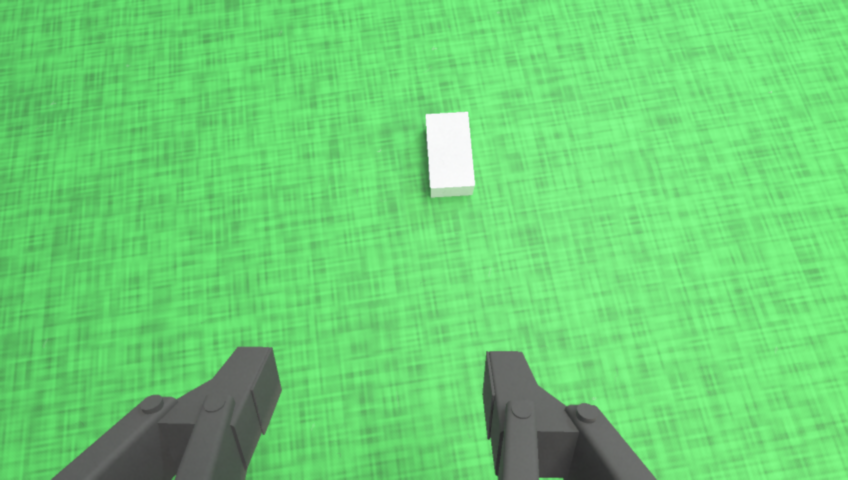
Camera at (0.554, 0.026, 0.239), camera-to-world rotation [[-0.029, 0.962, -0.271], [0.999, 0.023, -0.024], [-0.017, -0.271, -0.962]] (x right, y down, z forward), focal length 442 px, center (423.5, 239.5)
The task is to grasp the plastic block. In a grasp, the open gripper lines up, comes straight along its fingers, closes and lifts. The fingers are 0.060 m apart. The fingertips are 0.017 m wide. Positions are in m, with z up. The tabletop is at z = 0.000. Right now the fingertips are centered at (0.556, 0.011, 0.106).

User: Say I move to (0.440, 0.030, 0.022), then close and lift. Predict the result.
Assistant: The fingers miss it, and close on air.
